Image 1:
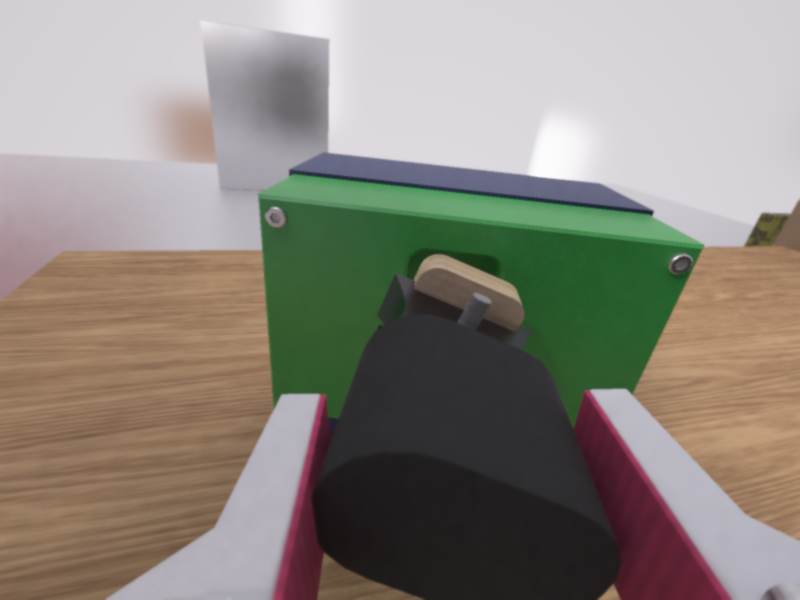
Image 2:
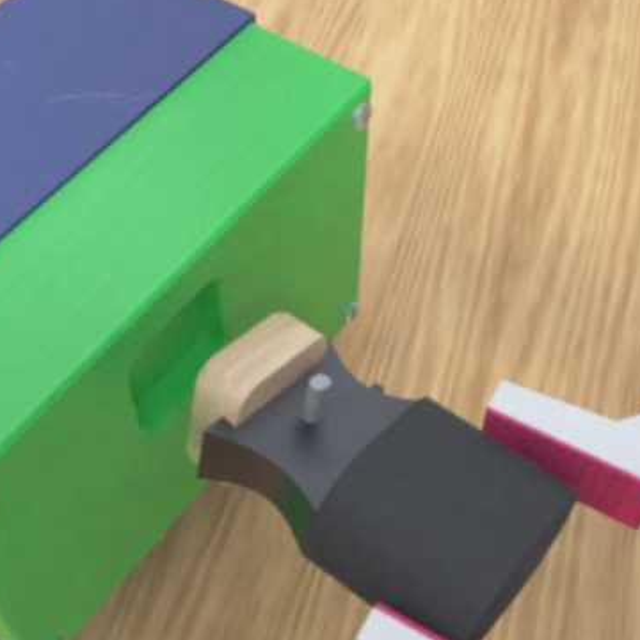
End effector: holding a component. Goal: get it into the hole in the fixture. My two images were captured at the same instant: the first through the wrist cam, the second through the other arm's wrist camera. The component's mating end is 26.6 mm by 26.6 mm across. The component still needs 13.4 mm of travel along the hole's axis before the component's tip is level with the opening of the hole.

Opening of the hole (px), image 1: (449,297)
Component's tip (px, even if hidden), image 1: (454,309)
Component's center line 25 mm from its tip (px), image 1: (455,365)
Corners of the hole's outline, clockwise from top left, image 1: (409,249), (505,260), (486,340), (400,330)
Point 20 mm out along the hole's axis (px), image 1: (453,332)
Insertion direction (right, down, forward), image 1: [0.07, -0.46, 0.89]
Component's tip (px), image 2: (235,383)
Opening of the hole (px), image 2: (182,359)
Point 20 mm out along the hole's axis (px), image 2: (263,410)
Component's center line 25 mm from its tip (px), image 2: (339,455)
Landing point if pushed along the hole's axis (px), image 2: (181,350)
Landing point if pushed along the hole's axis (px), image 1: (451,287)
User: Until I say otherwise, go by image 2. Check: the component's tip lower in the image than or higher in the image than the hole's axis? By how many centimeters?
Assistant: 0.14 cm higher
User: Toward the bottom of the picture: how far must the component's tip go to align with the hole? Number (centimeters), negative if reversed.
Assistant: 0.14
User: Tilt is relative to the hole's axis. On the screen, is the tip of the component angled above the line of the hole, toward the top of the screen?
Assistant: Yes
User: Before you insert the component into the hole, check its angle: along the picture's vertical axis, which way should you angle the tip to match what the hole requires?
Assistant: Down
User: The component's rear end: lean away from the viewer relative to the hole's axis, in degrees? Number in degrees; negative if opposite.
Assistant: -1
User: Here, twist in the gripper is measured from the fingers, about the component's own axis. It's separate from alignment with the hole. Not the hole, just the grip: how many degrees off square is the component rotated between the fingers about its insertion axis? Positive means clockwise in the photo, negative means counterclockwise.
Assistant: 22°
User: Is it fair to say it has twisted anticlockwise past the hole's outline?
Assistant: No
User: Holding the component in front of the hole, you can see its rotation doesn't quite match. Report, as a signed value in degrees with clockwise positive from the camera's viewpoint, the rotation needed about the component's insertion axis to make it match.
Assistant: -17 degrees
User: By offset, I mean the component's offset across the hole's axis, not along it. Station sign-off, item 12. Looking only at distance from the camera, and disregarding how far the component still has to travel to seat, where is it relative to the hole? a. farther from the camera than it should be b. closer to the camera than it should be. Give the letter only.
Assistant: b
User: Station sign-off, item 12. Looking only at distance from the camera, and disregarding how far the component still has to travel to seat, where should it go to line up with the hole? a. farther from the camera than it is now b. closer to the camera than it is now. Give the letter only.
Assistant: a
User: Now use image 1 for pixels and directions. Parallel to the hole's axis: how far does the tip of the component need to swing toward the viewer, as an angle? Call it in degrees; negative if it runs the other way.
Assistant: 1
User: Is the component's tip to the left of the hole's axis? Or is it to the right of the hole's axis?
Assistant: Right
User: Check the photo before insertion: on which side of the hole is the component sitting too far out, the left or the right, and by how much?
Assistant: The right, 0.8 mm
